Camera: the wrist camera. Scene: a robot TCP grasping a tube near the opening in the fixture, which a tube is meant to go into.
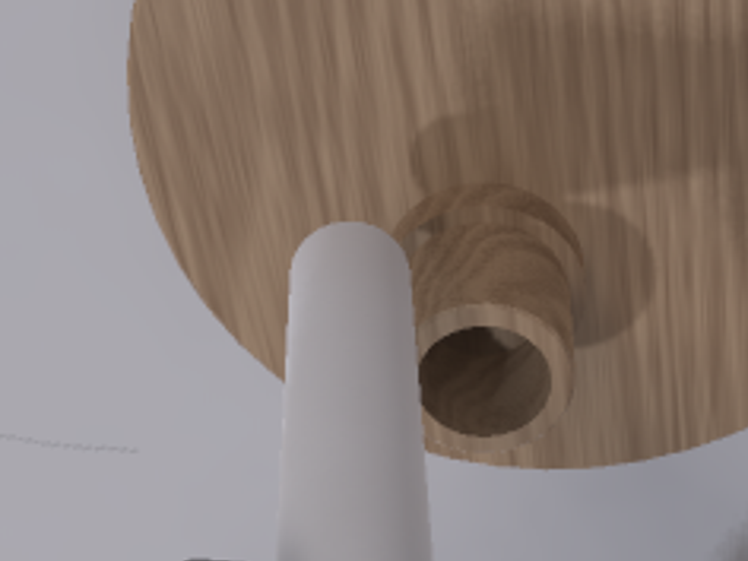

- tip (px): (350, 277)
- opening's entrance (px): (483, 382)
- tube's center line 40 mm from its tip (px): (353, 473)
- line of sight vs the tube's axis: 25 deg
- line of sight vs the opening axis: 36 deg
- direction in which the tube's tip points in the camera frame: [-0.07, -0.58, 0.81]
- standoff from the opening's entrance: 2.3 mm
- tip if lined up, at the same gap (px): (483, 395)
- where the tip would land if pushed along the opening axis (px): (351, 266)
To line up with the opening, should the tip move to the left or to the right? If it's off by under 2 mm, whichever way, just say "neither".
right
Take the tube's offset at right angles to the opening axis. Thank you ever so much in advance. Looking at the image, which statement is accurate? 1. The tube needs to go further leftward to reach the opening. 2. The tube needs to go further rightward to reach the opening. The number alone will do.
2
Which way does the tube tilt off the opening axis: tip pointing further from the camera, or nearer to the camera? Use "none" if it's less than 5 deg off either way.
further
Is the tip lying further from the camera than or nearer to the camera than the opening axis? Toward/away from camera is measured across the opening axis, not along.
nearer
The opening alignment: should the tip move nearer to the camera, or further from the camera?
further
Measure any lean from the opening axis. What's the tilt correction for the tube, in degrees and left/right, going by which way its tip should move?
3° right
